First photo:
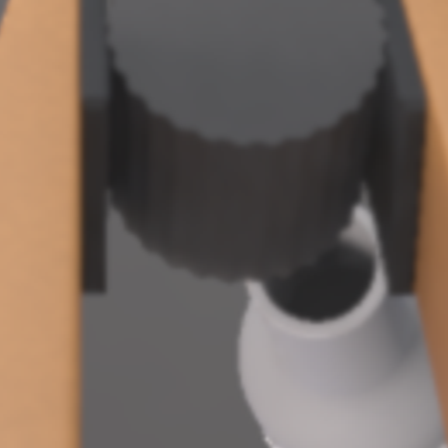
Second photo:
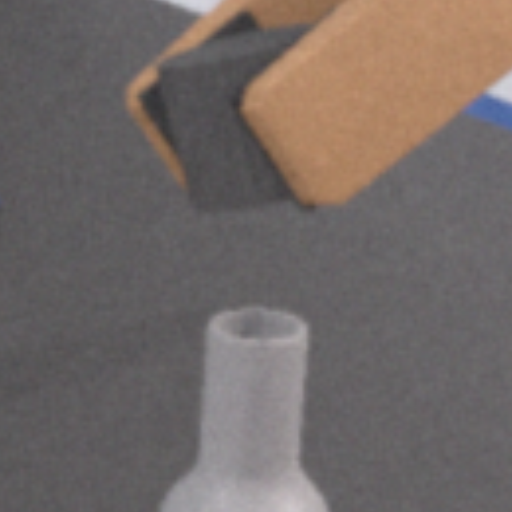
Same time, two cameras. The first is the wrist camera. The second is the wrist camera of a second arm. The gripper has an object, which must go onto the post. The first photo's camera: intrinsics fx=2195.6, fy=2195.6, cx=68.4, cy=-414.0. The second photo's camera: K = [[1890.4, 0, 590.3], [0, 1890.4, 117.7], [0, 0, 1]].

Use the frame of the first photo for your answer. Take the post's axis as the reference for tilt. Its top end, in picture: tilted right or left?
right
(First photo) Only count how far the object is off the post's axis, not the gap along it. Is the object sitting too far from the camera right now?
Yes
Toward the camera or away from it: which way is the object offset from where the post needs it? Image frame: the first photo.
Away
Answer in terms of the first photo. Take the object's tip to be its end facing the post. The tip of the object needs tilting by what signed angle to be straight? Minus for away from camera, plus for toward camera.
-8°
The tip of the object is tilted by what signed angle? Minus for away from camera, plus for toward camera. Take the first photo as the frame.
+8°
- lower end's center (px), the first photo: (233, 166)
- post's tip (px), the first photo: (316, 262)
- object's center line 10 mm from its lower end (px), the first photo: (241, 78)
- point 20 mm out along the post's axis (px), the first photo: (277, 165)
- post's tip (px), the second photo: (258, 325)
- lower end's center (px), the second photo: (274, 186)
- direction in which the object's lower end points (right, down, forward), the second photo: [0.21, 0.96, 0.20]
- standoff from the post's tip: 17 mm
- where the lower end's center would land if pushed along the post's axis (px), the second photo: (264, 337)
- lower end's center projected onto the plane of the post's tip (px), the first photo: (269, 248)
